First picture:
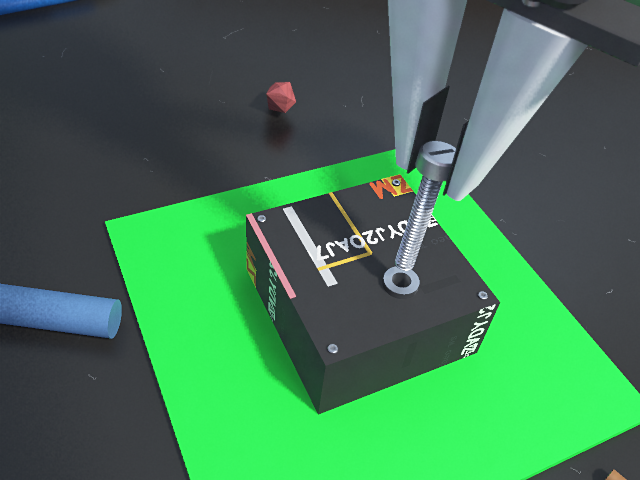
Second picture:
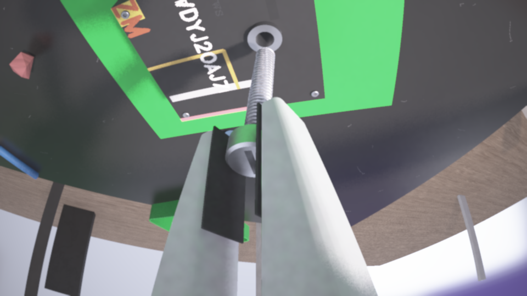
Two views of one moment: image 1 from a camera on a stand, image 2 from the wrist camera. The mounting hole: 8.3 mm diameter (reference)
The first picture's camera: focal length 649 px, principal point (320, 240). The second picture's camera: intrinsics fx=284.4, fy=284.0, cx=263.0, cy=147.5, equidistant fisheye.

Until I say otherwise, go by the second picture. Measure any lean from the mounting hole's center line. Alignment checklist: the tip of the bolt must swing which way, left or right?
left
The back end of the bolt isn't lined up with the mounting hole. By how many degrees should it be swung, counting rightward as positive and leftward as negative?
+4°
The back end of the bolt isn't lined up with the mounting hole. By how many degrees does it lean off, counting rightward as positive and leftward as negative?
-4°
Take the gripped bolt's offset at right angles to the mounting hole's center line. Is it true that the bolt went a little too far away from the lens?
Yes
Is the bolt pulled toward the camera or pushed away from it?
pushed
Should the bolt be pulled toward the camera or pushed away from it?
pulled
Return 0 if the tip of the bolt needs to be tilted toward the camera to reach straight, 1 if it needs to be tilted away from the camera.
0
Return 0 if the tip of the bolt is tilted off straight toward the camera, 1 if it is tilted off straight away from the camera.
1
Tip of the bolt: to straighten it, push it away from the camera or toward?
Toward
